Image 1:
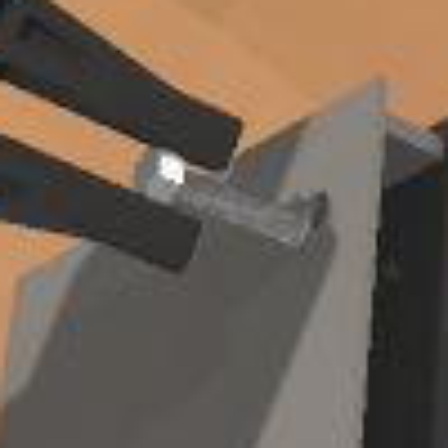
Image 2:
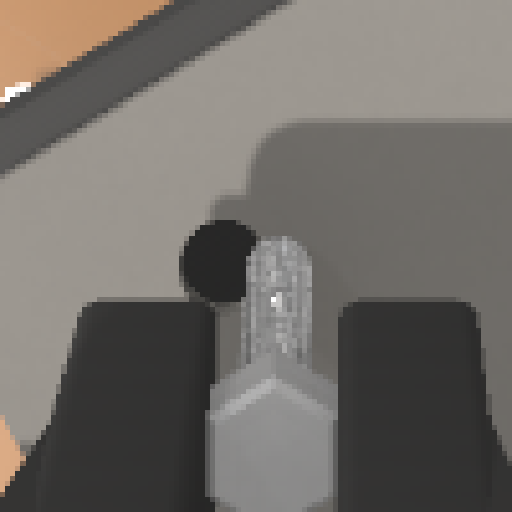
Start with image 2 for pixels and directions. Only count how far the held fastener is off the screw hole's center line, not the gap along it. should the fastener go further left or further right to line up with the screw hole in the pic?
further left
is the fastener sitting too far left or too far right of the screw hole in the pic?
too far right
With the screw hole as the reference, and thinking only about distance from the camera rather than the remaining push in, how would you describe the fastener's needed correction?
Further from the camera
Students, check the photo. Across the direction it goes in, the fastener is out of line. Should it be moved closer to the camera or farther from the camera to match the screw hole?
Farther
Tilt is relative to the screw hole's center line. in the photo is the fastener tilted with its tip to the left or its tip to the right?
left
